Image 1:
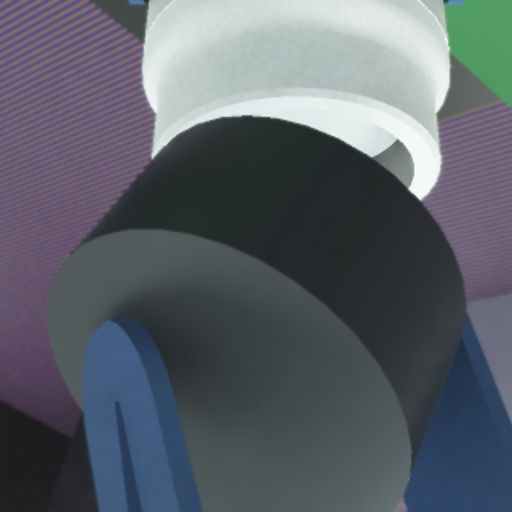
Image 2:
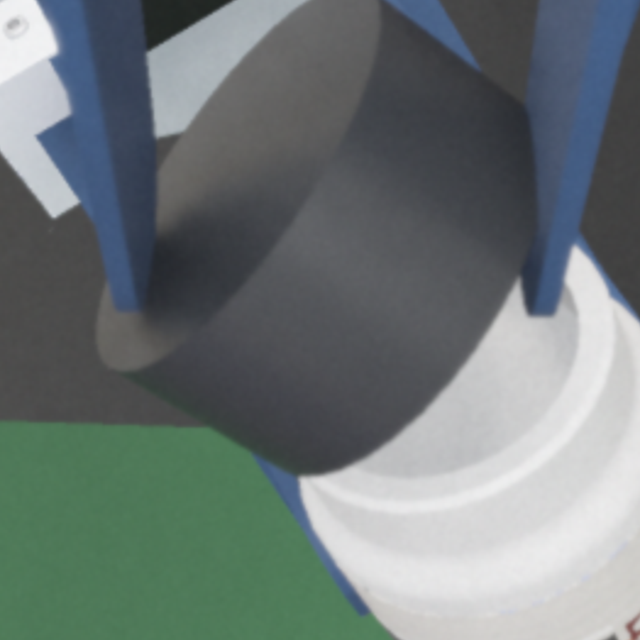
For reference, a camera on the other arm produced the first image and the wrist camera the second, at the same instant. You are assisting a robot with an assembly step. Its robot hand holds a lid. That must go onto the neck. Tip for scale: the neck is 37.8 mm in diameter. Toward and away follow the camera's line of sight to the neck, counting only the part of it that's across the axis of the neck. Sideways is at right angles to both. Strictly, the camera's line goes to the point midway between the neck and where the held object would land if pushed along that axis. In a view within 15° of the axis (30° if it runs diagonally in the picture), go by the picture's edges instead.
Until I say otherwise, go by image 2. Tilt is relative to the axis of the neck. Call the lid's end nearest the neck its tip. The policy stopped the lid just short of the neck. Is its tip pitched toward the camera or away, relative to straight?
Its tip is pitched toward the camera.

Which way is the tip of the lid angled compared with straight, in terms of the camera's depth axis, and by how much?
Toward the camera, 19°

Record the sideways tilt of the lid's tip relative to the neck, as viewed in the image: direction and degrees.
Right, 25°

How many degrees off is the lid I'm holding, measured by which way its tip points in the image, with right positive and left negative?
25°
